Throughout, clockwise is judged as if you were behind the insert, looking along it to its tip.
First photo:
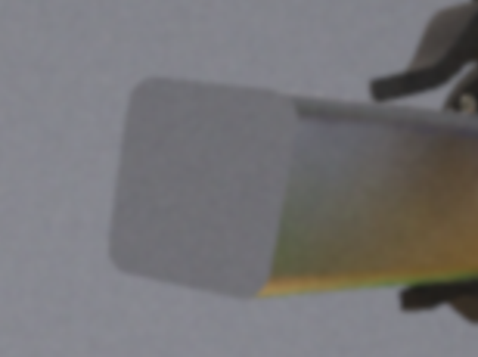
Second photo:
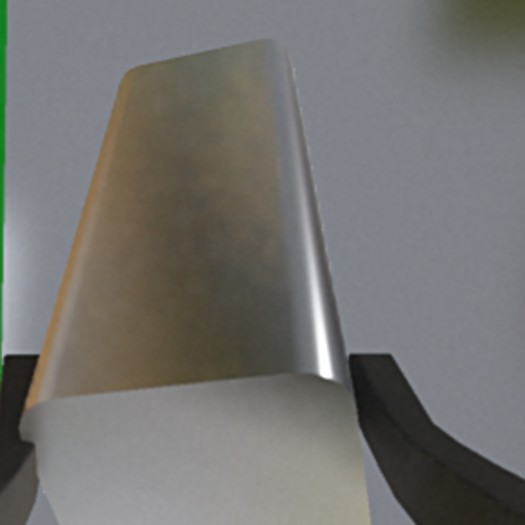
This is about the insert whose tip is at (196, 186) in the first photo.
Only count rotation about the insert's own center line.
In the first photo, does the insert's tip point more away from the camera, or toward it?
Toward
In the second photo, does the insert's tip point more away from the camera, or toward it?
Away
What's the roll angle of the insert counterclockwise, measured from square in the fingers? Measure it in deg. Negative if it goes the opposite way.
16.8
